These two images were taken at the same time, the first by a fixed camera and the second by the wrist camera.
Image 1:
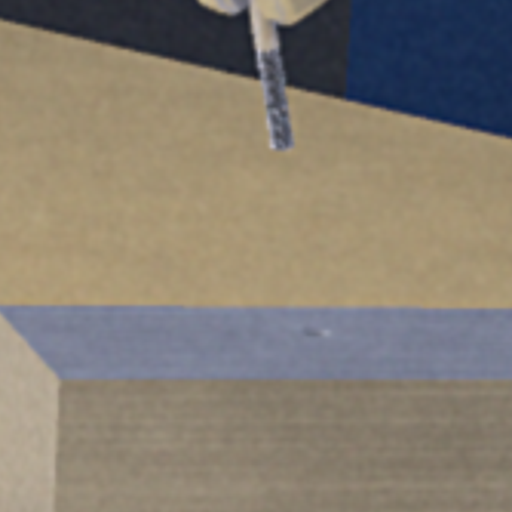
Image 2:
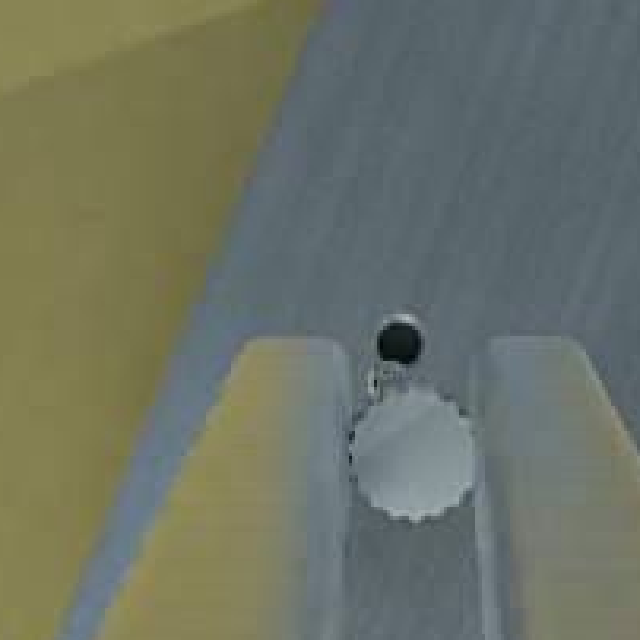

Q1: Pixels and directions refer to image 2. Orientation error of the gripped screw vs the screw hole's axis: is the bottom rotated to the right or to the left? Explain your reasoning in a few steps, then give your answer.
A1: Bottom at (388, 381)
20 mm back along its center line: (407, 436)
If it were straight, that would be at (384, 331)
The difference has a component of 21.3 px to the right
At about 17.36 px/mm, that's 21.3 / 17.36 = 1.2 mm
Its tail end leans asin(1.2 / 20) = 3° that way, so its bottom points to the left
=> Left
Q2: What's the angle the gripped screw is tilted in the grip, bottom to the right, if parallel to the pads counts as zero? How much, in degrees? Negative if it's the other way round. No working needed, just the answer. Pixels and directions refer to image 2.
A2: -4
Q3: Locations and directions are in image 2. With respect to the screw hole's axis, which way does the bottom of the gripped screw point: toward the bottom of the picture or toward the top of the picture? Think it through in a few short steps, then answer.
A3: Bottom at (388, 381)
20 mm back along its center line: (407, 436)
If it were straight, that would be at (384, 331)
The difference has a component of 102.7 px toward the bottom of the picture
At about 17.24 px/mm, that's 102.7 / 17.24 = 6.0 mm
Its tail end leans asin(6.0 / 20) = 17° that way, so its bottom points toward the top of the picture
=> Up
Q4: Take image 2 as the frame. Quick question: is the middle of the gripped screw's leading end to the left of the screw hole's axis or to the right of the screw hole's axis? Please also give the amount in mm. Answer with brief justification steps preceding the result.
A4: Bottom at (388, 381), screw hole at (399, 343)
Gap along the axis ≈ 24.7 mm
Pushed straight in, it lands at (392, 426)
Its miss has a component of 7.8 px to the left
Scale that way ≈ 12.41 px/mm
Offset = 7.8 / 12.41 = 0.6 mm
=> 0.6 mm left
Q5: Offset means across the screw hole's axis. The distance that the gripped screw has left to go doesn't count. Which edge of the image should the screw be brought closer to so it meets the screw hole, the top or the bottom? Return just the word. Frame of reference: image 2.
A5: top
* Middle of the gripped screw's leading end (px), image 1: (283, 146)
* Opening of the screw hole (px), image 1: (316, 332)
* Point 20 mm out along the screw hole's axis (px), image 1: (325, 181)
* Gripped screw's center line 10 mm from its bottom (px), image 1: (271, 74)
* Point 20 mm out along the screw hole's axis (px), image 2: (397, 296)
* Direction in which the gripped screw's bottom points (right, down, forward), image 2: [-0.01, -0.06, 1.00]
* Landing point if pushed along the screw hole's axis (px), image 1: (272, 335)
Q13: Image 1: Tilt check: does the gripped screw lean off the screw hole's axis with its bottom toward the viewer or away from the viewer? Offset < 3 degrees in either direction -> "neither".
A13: Away
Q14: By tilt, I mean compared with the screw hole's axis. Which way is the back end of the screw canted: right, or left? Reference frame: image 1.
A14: It's canted left.
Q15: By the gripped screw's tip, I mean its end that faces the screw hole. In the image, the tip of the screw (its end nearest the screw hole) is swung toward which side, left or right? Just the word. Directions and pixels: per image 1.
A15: right
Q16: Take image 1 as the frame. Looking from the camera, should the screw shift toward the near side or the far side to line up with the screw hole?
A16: Far side
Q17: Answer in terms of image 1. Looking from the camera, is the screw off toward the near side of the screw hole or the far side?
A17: Near side
